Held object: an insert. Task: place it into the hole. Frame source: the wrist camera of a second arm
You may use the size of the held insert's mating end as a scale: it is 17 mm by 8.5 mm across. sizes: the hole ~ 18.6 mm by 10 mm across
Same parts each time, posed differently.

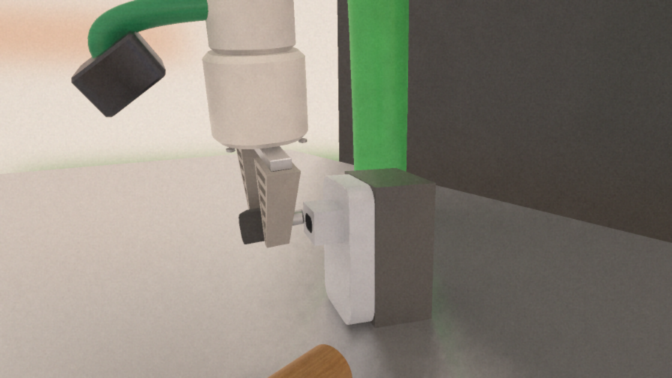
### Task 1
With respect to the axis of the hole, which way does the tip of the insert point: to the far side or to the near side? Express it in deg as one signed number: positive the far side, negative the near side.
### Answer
-15
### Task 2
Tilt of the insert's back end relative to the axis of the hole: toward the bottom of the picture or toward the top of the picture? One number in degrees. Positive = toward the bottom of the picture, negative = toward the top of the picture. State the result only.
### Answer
+5
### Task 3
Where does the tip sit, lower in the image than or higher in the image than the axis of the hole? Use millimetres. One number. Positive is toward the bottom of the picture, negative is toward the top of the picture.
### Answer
-4.5

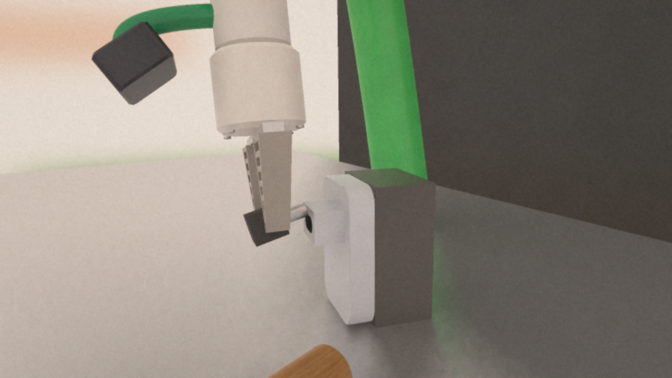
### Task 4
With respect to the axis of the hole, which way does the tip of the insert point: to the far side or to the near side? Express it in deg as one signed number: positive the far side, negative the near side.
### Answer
-3
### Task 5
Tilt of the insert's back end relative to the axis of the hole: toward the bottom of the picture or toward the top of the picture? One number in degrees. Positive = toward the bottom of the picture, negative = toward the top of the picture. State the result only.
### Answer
+16
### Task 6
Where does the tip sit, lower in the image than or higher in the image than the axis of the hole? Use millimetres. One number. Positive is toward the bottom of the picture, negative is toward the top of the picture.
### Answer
-8.8

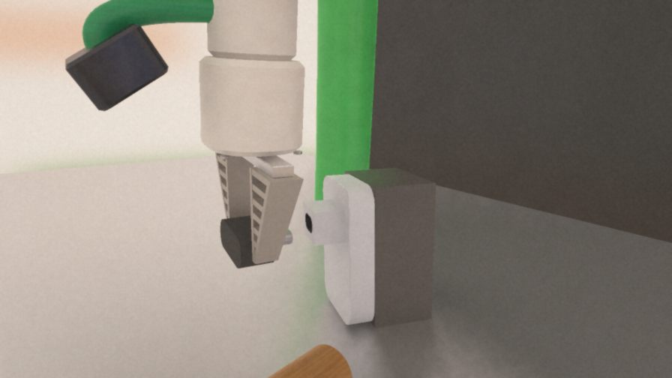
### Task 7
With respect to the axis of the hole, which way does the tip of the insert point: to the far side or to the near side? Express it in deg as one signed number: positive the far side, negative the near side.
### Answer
+12
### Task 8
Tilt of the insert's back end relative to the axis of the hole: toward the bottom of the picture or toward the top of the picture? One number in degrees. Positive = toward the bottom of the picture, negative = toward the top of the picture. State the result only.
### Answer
+2
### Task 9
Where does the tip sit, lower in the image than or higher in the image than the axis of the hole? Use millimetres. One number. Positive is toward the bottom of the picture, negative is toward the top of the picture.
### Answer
+5.7

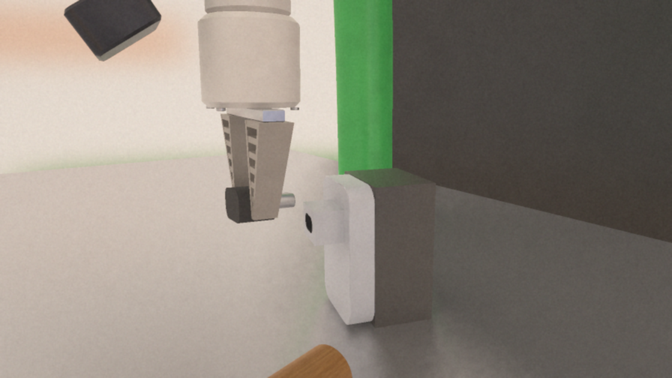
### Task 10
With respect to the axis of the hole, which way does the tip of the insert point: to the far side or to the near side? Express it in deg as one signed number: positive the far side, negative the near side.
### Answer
+7
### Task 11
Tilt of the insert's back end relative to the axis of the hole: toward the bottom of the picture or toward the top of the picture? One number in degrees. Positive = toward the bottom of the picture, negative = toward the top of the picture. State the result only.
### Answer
+1
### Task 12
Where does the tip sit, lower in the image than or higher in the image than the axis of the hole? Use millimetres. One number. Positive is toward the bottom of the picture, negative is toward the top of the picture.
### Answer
-15.4

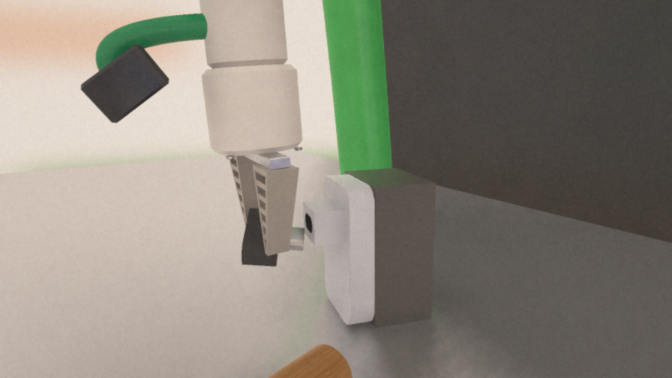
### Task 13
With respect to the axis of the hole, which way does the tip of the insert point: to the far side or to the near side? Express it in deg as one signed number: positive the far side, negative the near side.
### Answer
-12
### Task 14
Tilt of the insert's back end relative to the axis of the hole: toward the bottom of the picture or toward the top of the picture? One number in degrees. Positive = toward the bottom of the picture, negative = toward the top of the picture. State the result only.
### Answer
-10
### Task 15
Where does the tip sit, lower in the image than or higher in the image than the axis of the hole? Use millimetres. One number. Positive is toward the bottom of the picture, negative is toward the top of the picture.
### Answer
+9.9

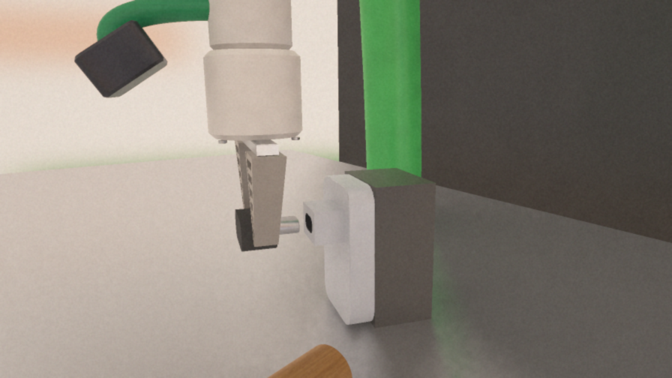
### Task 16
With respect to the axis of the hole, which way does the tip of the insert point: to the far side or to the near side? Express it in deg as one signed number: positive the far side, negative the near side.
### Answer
0
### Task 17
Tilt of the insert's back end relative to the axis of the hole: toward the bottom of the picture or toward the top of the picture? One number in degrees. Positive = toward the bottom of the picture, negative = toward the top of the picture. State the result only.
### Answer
0
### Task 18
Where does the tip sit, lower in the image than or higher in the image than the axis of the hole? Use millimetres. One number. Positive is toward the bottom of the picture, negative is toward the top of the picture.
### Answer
0.0

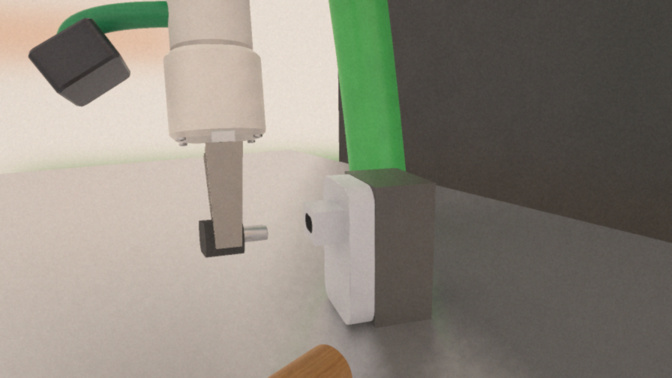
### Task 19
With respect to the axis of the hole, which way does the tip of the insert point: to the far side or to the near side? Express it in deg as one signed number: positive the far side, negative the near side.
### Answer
+5
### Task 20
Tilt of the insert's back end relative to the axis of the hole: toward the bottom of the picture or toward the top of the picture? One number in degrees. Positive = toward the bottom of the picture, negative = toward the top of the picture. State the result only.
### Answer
0
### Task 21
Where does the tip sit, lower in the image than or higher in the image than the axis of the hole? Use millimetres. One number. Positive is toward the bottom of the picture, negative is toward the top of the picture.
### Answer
+3.0
